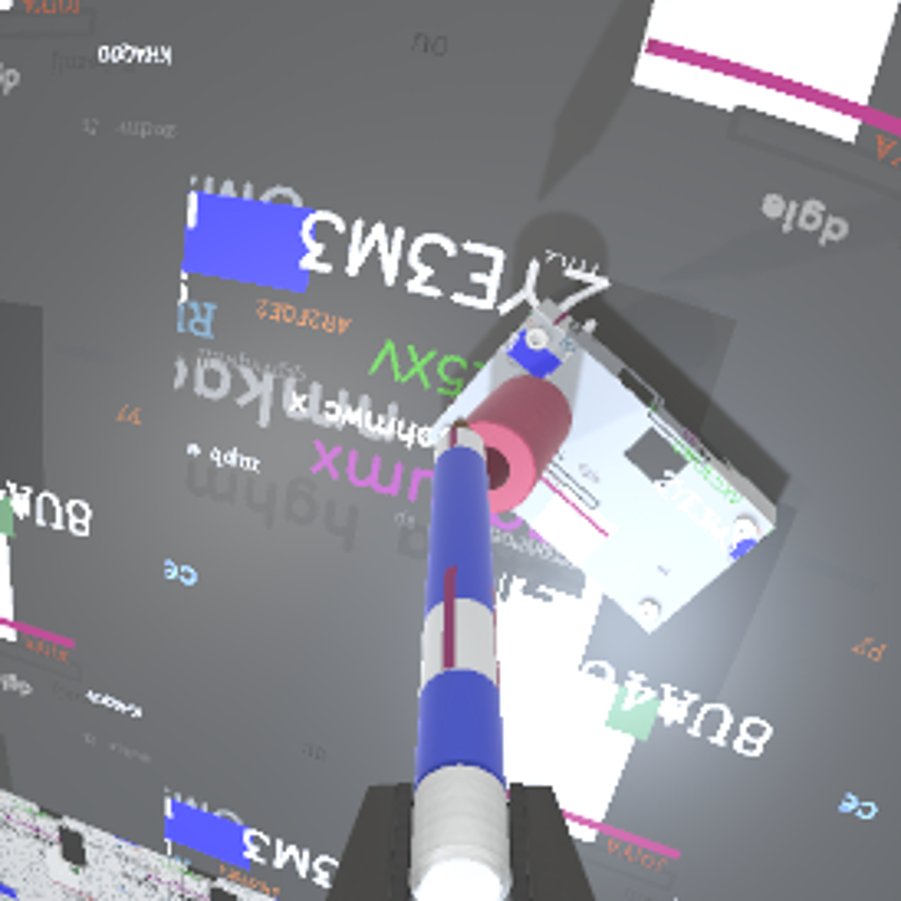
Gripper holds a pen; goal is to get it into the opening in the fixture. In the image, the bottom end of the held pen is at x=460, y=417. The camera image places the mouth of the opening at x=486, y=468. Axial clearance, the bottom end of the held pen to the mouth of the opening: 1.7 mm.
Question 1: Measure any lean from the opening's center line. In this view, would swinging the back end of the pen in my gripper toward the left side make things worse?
No
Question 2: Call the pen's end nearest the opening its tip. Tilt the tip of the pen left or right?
Right
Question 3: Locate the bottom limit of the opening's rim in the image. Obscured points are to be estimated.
x=486, y=490
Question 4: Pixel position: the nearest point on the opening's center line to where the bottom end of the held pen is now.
x=484, y=470
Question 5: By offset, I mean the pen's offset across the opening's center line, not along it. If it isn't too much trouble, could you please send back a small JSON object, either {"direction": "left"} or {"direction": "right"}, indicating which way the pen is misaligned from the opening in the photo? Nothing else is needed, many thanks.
{"direction": "left"}
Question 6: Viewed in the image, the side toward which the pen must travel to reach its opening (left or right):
Right
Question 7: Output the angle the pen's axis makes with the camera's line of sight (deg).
18°
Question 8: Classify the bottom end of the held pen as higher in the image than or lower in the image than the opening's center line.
Higher
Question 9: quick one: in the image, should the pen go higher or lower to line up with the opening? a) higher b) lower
b
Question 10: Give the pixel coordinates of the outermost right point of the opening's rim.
x=510, y=470
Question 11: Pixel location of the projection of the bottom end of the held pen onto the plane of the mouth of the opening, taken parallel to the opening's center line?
x=462, y=414
